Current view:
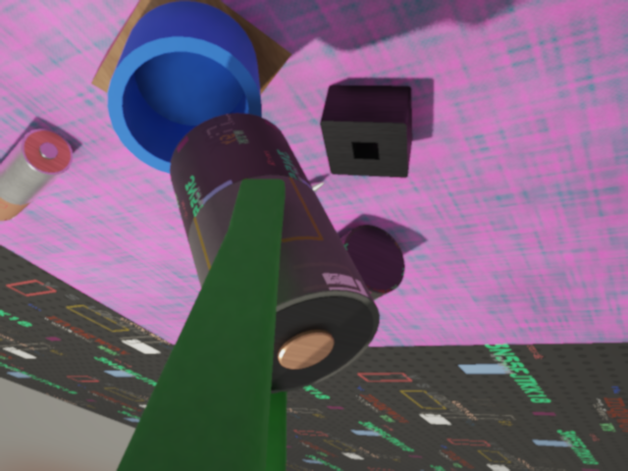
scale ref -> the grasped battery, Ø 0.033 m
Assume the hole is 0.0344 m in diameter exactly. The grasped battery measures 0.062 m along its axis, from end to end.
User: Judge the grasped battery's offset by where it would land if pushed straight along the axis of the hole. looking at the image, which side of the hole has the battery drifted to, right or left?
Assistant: right
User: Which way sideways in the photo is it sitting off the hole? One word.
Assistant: right
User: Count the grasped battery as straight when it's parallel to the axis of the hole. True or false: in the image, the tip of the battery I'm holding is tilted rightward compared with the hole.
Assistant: False
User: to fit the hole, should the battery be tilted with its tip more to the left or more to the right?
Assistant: right
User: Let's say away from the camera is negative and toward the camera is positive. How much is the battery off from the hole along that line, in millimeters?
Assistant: -7.6 mm
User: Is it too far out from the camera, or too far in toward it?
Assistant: Too far out from the camera, 7.6 mm.
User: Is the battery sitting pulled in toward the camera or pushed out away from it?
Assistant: Pushed out away from the camera, 7.6 mm.
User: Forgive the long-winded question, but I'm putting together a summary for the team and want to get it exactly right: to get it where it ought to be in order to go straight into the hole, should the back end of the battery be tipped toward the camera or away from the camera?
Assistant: Toward
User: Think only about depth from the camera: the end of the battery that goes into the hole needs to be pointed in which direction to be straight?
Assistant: Away from the camera
